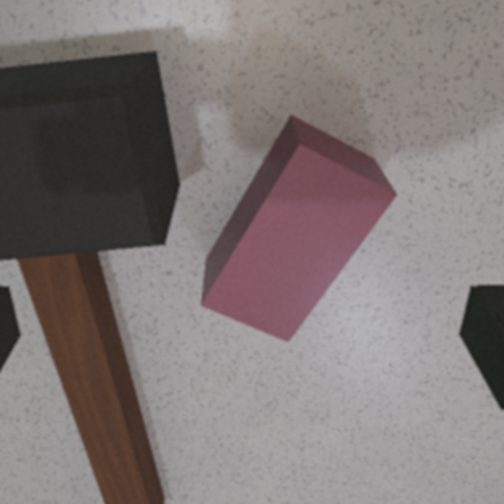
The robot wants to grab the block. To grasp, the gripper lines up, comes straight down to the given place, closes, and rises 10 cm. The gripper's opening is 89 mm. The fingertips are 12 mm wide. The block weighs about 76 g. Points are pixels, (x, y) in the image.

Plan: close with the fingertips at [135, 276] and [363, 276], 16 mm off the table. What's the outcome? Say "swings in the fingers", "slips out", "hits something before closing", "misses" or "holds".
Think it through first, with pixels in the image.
Way in: clear.
The fingers overlap it by 16 mm from their tips.
Width at the pads: 46 mm
Once gripped, the pads press on it about 15° from head-on.
Weight: about 76 g
Center of mass: [289, 230], 24 mm horizontally from the middle of where it's gripped
The pads can hold that.
Answer: holds
